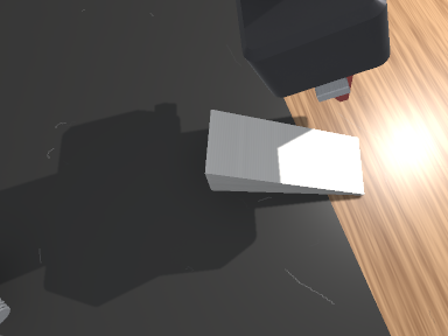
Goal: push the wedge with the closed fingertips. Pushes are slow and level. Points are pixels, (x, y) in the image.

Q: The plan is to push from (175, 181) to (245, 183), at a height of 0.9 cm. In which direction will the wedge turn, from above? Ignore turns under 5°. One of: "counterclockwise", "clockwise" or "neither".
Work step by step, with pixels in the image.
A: In the image, it goes mostly right.
The center of mass is at (266, 156).
The push's line passes below the center of mass.
Pushing right, below the center of mass, turns it counterclockwise.
Answer: counterclockwise
